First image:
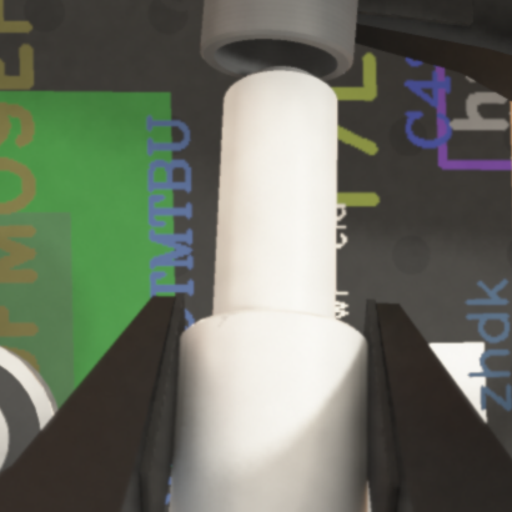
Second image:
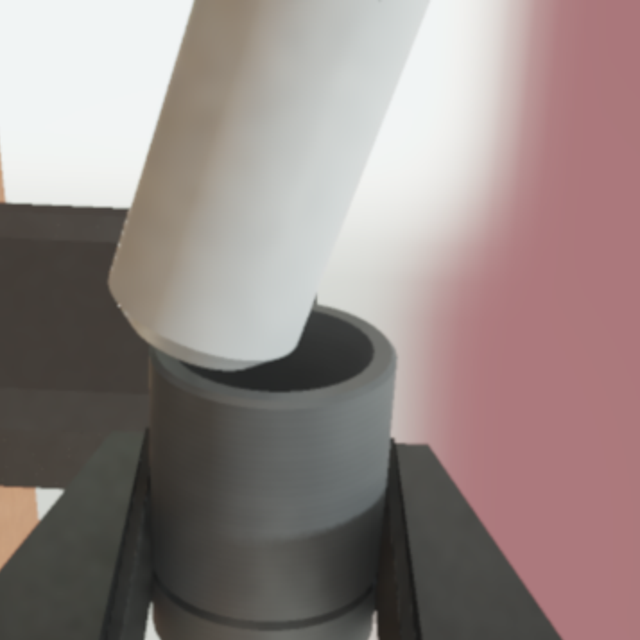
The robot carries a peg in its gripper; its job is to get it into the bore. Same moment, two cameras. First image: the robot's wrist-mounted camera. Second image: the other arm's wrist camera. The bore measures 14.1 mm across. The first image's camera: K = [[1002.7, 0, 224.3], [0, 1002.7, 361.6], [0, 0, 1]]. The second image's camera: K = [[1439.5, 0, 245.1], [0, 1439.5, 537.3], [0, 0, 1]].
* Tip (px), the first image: (280, 90)
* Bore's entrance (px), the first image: (275, 61)
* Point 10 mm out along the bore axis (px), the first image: (268, 148)
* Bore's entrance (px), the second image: (273, 346)
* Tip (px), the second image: (195, 332)
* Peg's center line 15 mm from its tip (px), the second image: (266, 127)
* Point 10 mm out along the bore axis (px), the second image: (278, 208)
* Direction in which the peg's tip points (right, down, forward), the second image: [-0.32, 0.79, 0.53]
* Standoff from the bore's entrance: 2 mm
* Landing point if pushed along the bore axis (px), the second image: (195, 353)
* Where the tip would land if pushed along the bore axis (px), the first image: (282, 77)

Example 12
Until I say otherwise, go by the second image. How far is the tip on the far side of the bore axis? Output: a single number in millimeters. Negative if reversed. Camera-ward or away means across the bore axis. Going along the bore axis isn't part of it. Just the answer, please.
-1

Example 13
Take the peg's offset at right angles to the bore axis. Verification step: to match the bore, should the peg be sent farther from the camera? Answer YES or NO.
YES

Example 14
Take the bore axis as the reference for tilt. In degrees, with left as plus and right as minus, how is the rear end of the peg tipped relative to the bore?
-17°

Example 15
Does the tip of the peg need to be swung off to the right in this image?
Yes.

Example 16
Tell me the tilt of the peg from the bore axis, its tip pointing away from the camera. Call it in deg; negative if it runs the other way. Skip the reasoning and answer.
1

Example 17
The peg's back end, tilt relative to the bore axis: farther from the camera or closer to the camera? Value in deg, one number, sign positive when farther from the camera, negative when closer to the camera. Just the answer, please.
-1
